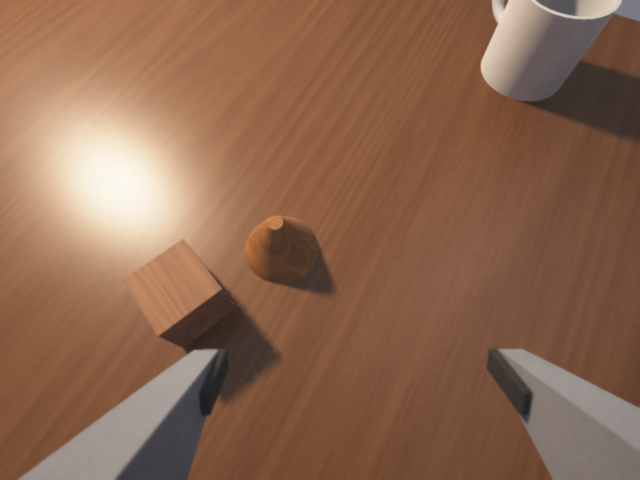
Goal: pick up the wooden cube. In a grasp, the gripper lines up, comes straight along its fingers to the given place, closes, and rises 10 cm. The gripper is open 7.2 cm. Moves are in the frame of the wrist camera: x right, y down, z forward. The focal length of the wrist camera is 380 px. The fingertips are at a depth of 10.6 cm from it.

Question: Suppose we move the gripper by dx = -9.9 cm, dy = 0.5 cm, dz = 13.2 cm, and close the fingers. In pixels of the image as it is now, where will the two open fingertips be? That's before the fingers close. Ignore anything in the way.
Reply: (122, 300) and (236, 299)

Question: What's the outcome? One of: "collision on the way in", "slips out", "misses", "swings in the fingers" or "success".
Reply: success
